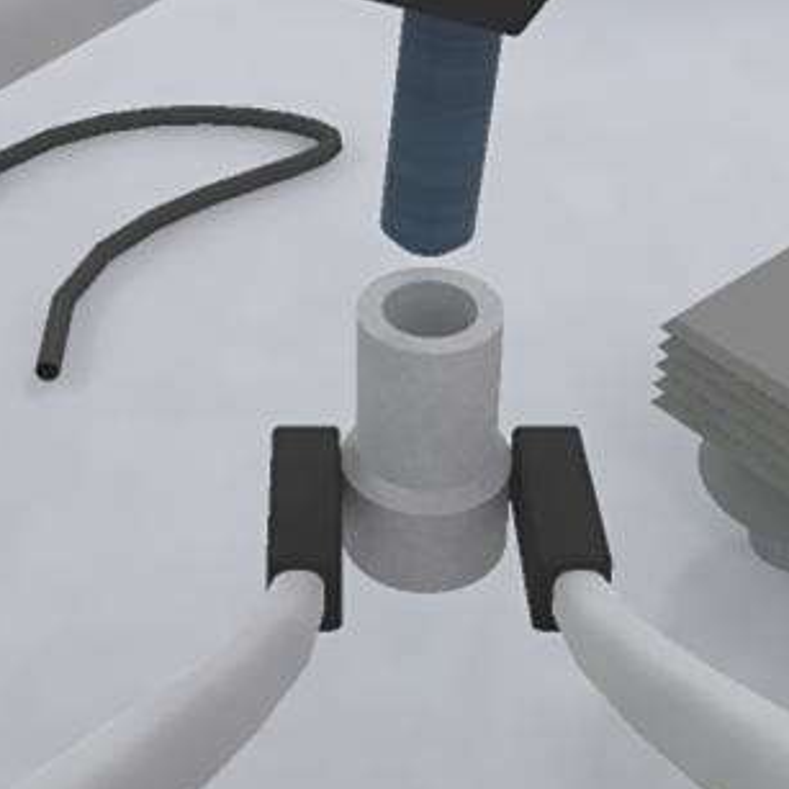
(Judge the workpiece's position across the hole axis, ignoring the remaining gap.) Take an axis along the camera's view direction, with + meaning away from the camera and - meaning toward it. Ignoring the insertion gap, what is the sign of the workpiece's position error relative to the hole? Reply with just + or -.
+
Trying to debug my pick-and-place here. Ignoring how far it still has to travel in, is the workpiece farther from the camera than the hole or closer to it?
Farther
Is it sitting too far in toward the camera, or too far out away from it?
Too far out away from it
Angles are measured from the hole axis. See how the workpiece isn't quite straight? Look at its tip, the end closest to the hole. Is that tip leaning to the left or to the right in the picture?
Left
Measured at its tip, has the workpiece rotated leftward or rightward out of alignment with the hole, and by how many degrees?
Leftward, 5°
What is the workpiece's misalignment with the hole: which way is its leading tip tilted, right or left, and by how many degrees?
Left, 5 degrees
